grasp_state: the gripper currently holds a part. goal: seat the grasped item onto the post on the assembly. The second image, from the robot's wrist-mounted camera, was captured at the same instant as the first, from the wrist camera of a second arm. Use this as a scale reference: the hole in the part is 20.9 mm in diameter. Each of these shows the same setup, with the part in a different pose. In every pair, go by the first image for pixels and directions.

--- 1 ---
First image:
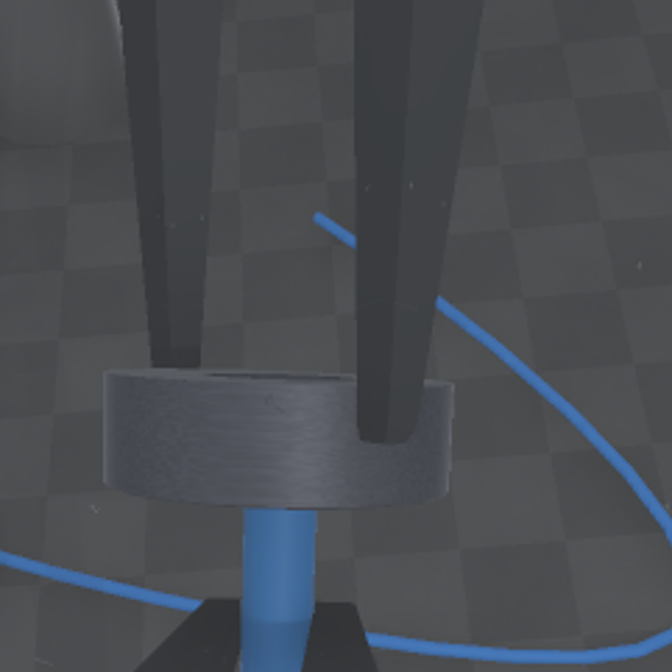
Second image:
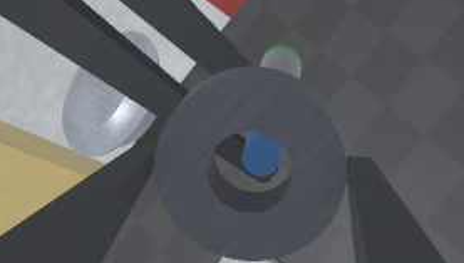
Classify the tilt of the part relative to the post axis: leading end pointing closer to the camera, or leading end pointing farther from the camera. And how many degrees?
0 degrees
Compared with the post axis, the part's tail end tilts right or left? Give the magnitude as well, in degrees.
0 degrees
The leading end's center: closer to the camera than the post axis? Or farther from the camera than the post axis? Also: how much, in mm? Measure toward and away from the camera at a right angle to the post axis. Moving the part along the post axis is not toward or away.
Closer, 2.2 mm
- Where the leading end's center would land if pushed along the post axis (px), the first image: (277,498)
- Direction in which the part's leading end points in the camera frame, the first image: [-0.04, 0.98, 0.19]

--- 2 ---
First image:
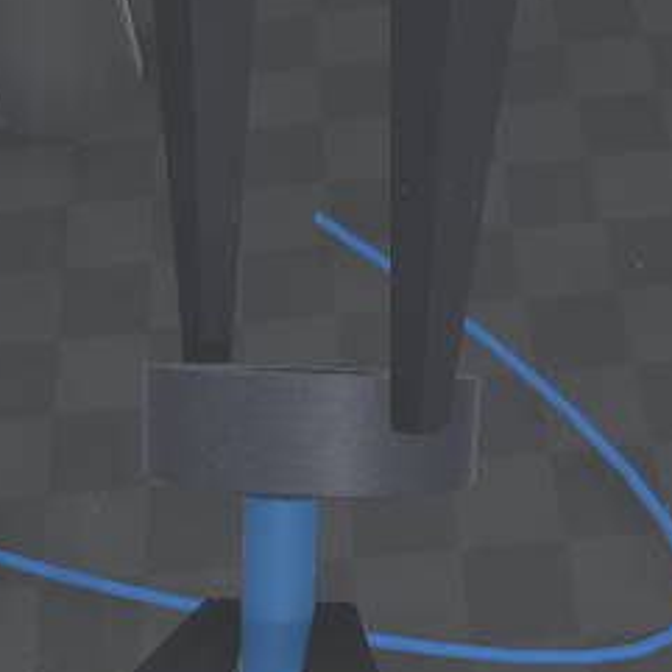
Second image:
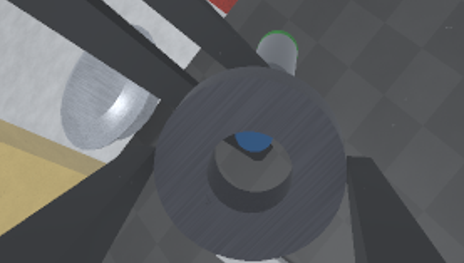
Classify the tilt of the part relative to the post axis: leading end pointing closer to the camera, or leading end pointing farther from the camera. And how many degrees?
0 degrees
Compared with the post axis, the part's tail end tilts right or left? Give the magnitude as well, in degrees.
0 degrees
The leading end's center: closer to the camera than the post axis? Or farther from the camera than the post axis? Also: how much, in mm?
Farther, 3.1 mm
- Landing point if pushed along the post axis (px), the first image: (308,494)
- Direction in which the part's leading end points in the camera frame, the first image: [-0.04, 0.98, 0.19]

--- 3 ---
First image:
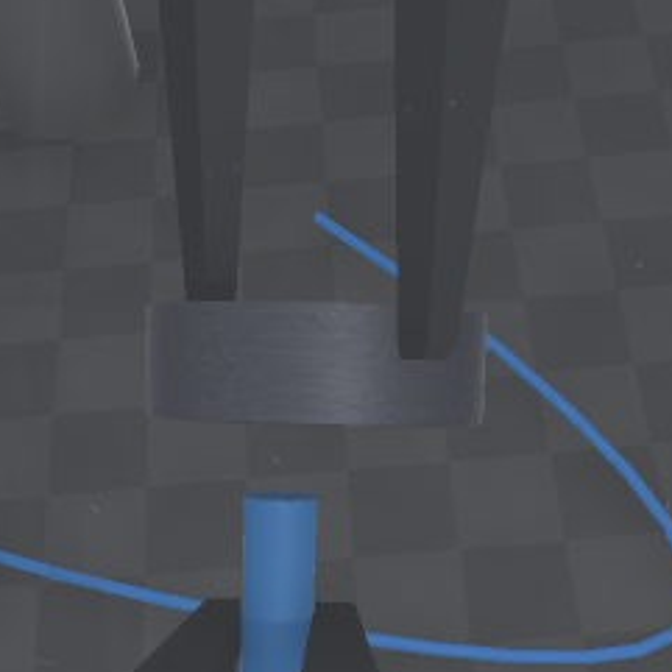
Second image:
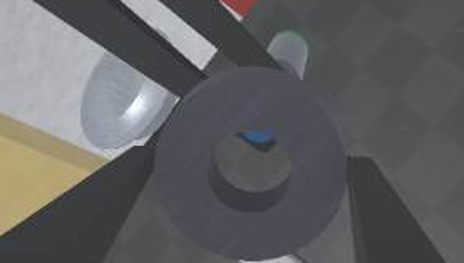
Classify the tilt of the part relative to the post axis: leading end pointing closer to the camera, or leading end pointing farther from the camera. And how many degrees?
Closer, 2 degrees
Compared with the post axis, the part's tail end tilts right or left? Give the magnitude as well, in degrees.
Left, 1 degree
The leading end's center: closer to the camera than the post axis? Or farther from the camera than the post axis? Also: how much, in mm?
Farther, 2.9 mm
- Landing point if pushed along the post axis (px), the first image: (312,494)
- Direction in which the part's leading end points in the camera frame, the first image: [-0.03, 0.99, 0.16]
